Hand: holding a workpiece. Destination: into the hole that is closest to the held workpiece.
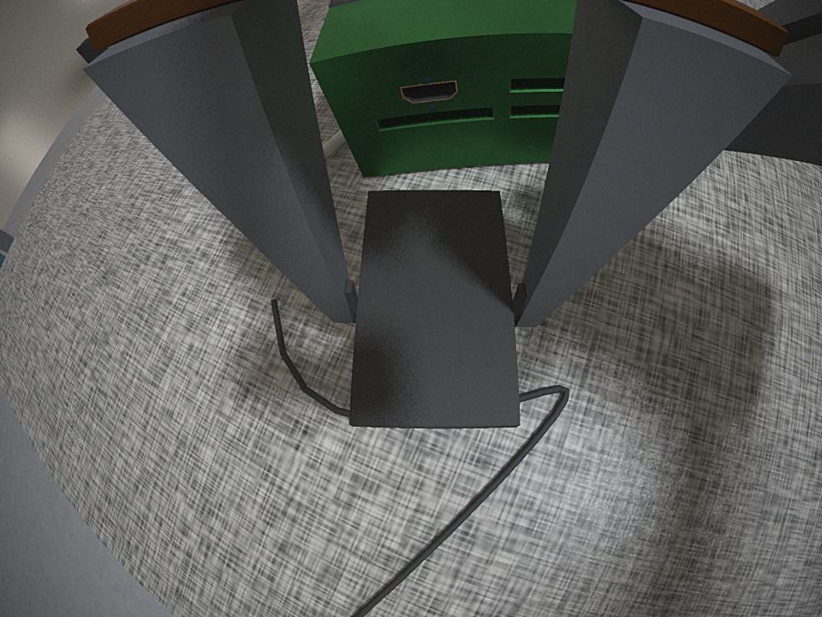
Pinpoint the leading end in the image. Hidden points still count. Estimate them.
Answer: (434, 193)

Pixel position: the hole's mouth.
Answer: (435, 118)

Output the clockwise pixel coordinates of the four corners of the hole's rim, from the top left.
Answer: (376, 121), (492, 108), (493, 118), (380, 130)

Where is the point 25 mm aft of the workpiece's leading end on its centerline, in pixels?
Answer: (434, 251)

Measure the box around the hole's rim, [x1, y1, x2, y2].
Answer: [376, 108, 493, 130]

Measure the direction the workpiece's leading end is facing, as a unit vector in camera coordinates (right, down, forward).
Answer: [0.02, -0.92, 0.40]

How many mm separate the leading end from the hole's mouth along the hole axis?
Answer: 39 mm

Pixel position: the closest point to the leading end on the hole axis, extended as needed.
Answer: (437, 191)

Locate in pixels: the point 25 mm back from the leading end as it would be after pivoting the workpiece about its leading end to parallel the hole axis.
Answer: (435, 253)

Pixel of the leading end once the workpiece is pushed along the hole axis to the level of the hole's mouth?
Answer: (432, 120)

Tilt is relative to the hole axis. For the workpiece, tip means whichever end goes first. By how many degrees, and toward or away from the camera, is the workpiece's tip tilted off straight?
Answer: 3 degrees, away from the camera.

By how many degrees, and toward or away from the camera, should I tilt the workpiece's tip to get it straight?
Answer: 3 degrees, toward the camera.

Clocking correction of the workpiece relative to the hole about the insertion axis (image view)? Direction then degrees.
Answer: CCW 8 deg

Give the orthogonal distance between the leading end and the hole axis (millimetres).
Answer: 2
